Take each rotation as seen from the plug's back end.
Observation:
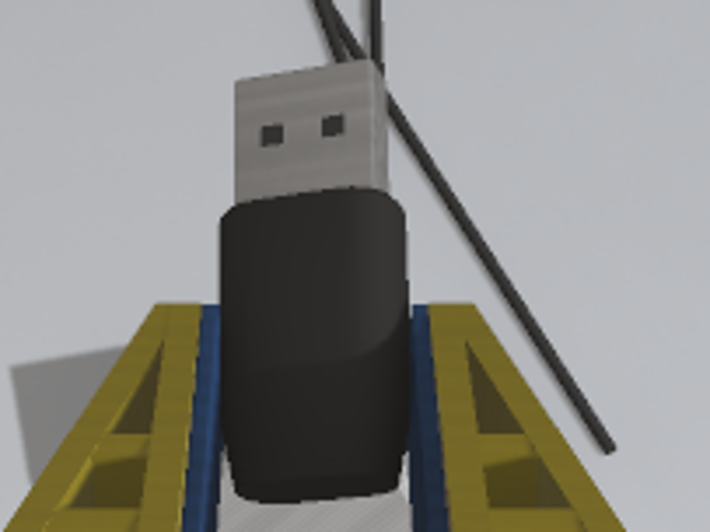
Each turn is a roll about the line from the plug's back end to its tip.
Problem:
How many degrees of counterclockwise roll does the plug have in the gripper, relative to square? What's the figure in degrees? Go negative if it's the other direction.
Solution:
+19
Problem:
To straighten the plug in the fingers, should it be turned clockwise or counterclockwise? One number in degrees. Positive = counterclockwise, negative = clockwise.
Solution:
-19
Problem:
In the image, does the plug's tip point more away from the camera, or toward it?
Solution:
away
